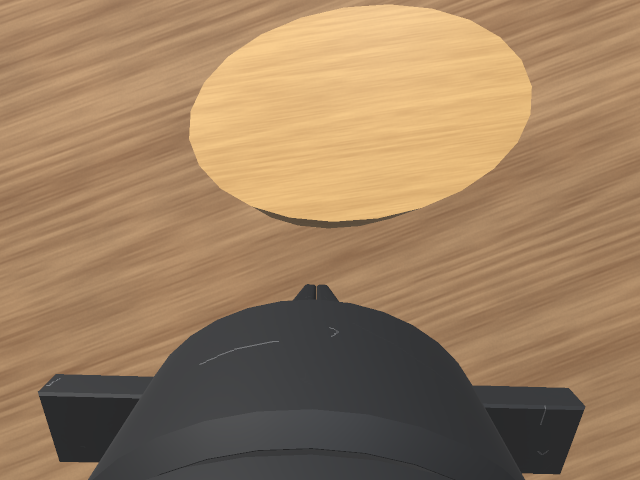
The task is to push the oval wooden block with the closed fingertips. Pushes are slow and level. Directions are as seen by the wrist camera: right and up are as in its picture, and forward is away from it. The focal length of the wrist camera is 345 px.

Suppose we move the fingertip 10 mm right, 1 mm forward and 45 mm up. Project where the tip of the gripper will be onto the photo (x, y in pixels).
(341, 173)

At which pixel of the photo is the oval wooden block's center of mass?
(353, 135)

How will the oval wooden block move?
It slides along with almost no turn.
